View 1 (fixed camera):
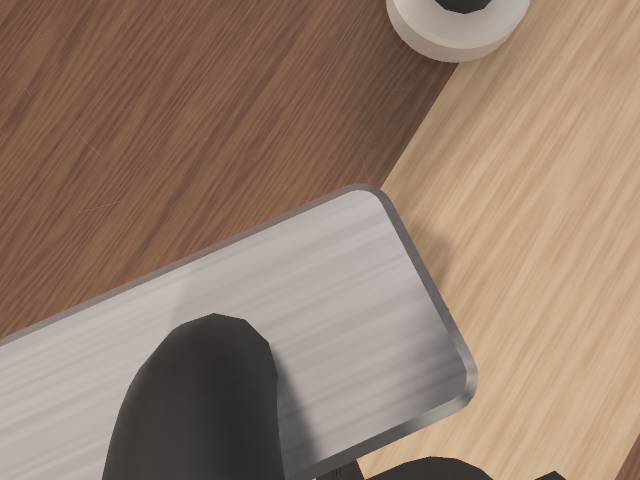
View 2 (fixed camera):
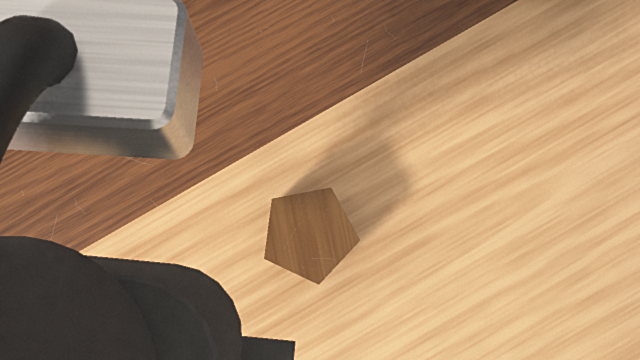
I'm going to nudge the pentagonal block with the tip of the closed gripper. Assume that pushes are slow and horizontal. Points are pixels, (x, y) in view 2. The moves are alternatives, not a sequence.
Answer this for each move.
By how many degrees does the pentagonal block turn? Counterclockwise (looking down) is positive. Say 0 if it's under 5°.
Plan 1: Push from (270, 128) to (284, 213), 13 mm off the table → 10
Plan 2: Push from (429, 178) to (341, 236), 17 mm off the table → -23
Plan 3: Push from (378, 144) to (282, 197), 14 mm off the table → 36
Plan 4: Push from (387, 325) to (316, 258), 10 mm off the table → -28
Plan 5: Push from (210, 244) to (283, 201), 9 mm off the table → -26
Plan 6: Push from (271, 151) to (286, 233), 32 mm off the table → 24
